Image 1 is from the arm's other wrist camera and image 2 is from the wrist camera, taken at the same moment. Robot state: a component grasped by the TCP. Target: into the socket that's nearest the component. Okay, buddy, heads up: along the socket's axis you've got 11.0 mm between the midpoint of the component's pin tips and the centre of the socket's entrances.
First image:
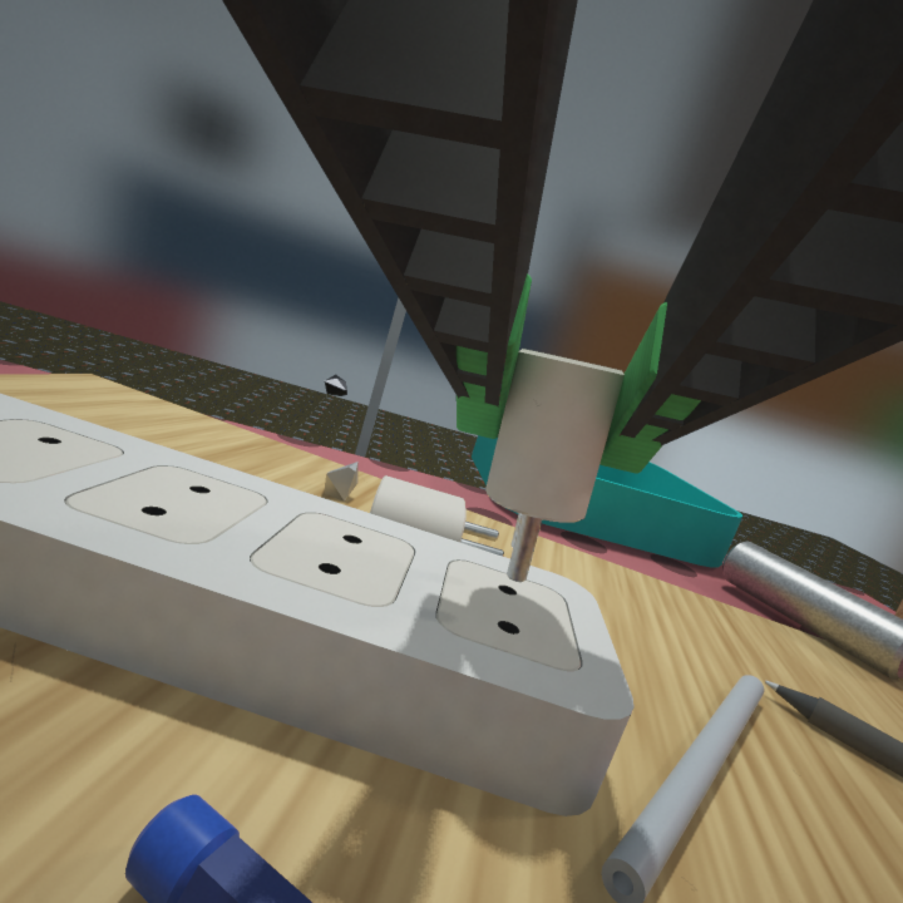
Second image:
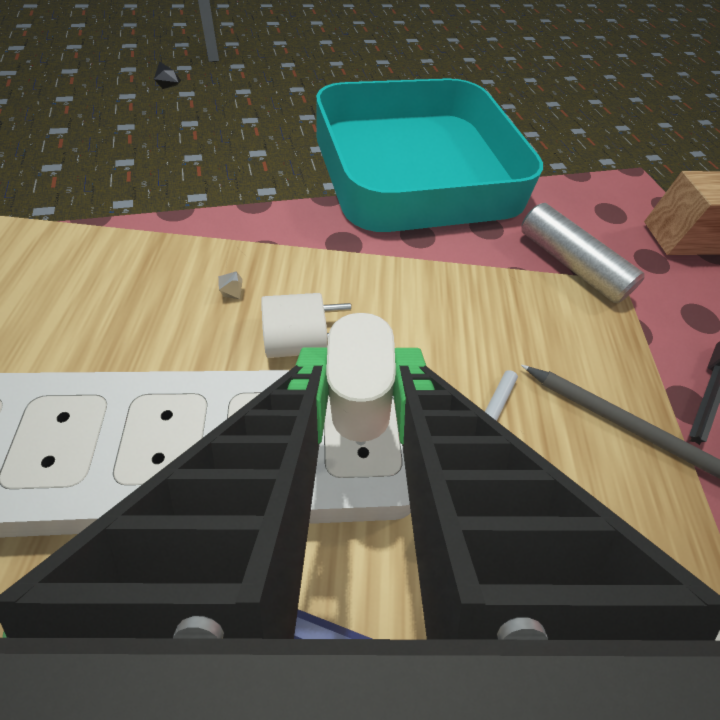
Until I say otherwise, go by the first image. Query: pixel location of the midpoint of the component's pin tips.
(517, 562)
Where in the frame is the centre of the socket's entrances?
(508, 607)
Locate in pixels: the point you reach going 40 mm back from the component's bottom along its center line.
(561, 392)
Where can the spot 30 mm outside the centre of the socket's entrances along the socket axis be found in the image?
(550, 488)
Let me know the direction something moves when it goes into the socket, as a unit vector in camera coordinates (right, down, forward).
[-0.29, 0.93, 0.20]
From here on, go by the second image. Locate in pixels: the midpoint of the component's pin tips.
(360, 418)
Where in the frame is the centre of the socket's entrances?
(361, 431)
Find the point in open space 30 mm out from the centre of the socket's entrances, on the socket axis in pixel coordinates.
(368, 397)
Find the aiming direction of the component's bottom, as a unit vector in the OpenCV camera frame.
[0.00, 0.56, 0.83]
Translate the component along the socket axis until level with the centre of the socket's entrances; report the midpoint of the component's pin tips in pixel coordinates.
(358, 430)
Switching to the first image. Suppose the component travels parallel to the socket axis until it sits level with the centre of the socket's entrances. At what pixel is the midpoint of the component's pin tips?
(502, 604)
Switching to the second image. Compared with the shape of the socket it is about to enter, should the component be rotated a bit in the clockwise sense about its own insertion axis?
No
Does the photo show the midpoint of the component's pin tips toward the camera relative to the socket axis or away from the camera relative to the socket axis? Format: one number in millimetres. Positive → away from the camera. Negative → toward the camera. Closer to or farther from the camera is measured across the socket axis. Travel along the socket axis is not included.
0.2
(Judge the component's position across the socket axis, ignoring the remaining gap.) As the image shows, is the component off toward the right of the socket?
No
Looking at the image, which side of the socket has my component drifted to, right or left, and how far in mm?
Left, 1.4 mm
